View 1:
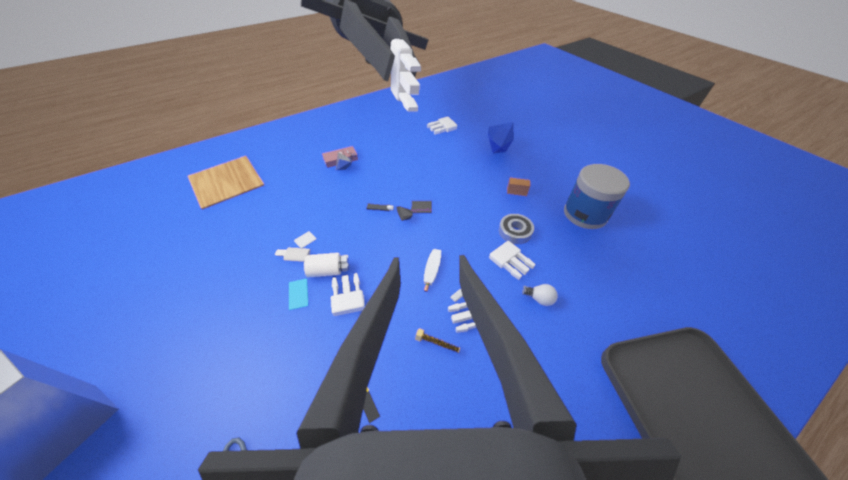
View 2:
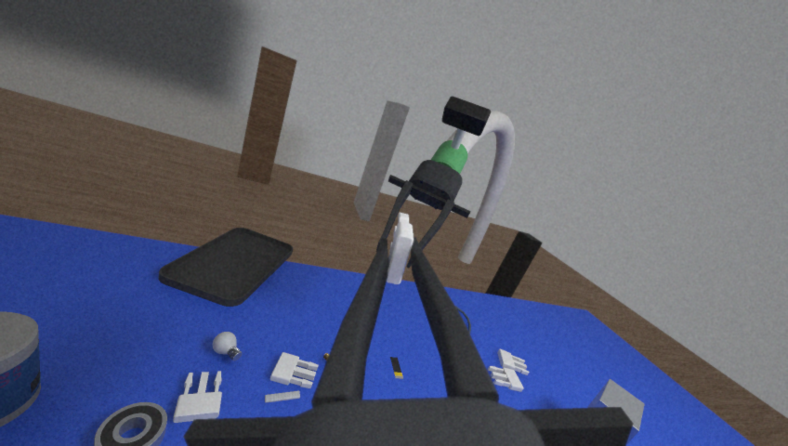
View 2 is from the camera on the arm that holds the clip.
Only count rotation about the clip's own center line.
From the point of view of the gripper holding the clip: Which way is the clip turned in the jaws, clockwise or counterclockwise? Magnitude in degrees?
clockwise, 16°
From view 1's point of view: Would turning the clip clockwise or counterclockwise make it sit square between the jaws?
clockwise
